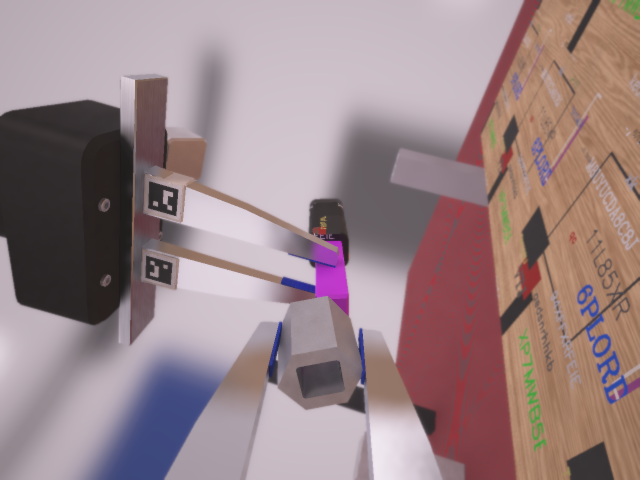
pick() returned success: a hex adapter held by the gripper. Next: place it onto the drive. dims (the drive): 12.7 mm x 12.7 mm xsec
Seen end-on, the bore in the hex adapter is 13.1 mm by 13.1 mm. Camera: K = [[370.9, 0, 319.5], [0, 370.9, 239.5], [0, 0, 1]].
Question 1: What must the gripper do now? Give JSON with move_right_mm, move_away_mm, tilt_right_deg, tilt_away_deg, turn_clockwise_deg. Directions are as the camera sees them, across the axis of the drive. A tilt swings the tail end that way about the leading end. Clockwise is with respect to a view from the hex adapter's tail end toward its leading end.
{"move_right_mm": 6.9, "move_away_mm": -0.6, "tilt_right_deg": -4, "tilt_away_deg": 0, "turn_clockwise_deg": 7}
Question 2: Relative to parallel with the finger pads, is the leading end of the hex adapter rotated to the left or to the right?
Left
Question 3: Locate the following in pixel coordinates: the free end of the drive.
(332, 310)
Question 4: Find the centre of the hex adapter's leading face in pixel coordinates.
(314, 324)
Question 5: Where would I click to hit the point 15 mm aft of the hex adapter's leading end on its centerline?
(317, 353)
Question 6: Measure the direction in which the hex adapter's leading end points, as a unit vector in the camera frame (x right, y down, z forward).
[-0.09, -0.43, 0.90]
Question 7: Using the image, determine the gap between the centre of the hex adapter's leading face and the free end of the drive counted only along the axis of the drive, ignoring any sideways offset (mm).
7.4
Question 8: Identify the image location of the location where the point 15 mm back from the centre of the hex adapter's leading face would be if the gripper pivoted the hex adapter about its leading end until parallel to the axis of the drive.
(314, 353)
